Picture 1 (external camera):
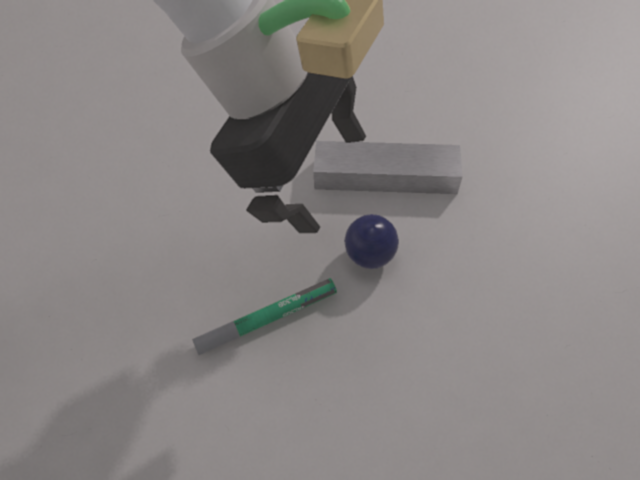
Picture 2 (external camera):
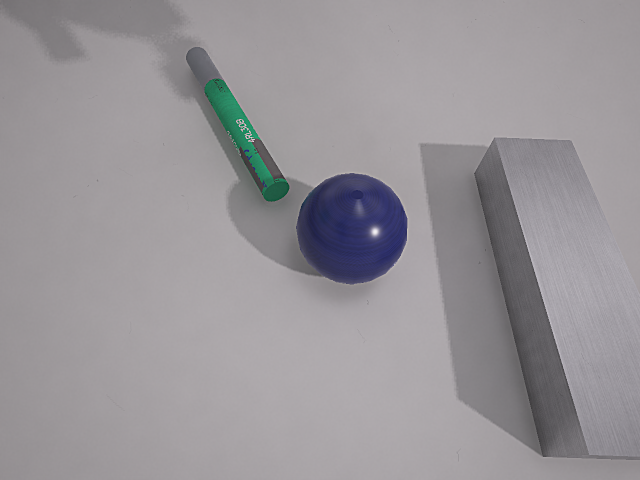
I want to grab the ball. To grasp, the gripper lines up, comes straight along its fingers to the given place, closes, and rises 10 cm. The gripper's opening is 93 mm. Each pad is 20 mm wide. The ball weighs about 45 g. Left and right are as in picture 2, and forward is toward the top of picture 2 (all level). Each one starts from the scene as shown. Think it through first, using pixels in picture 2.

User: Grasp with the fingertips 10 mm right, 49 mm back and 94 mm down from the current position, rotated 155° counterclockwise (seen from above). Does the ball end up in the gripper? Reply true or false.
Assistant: Open fingertips: (295, 189) and (449, 321)
Their height above the table: 31 mm
Way in: clear.
The fingers overlap it by 19 mm from their tips.
Width at the pads: 49 mm
Once gripped, the pads press on it about 20° from head-on.
Weight: about 45 g
Center of mass: (351, 228)
The pads can hold that.
Answer: true

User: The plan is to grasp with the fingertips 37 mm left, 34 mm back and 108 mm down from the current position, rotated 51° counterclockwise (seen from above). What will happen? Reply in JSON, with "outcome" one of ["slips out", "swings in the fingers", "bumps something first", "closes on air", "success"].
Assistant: Open fingertips: (175, 277) and (344, 199)
Their height above the table: 16 mm
Way in: a finger hits the ball at (350, 177).
Answer: {"outcome": "bumps something first"}

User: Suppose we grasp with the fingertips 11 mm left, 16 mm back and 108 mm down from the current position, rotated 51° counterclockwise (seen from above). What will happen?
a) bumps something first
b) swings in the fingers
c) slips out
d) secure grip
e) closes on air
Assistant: Open fingertips: (236, 244) and (390, 174)
Their height above the table: 17 mm
Way in: clear.
The fingers overlap it by 17 mm from their tips.
They meet a corner or a slope.
That's too steep for friction to hold.
Answer: c
